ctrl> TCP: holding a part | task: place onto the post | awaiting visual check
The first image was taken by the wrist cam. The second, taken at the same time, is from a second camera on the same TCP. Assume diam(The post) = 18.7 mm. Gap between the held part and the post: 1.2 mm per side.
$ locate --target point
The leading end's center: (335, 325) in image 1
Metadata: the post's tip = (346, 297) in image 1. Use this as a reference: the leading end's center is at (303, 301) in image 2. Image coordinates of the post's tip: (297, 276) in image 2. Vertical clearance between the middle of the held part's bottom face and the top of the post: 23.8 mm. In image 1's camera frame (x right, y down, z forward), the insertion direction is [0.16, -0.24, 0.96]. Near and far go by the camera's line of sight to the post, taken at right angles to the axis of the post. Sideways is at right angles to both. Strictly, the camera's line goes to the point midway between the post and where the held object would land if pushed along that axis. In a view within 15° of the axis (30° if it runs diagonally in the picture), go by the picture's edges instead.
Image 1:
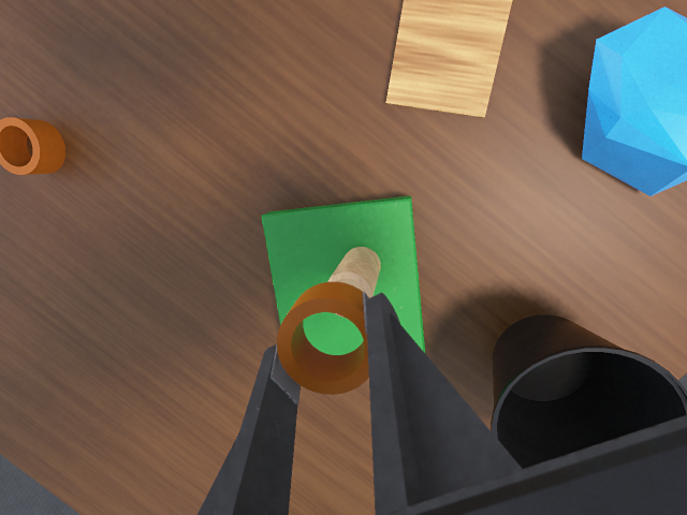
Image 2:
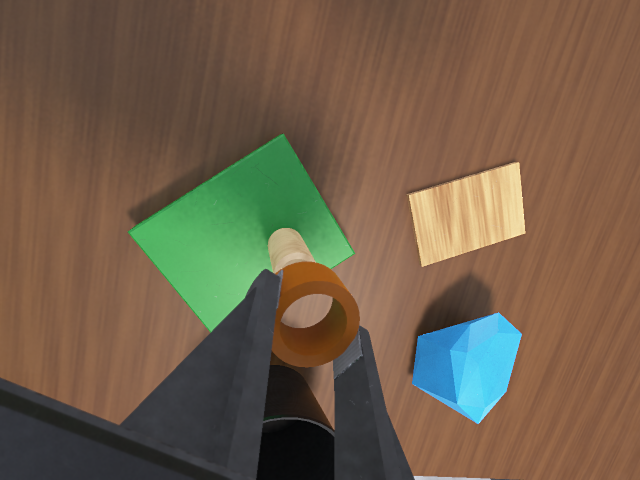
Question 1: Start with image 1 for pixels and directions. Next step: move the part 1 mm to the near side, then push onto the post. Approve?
No. Swing the part's rear end 2 deg left and 3 deg to the far side, pivoting on its leading end. Then make that move, and push it straight on.
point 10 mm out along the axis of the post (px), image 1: (342, 306)
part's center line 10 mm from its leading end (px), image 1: (330, 337)
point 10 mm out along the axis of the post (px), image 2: (300, 285)
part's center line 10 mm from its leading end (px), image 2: (309, 314)
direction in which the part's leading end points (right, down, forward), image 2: [-0.24, -0.29, 0.93]
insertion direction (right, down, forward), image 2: [-0.19, -0.26, 0.95]
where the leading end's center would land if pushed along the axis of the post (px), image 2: (294, 276)
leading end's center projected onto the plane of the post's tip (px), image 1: (346, 300)
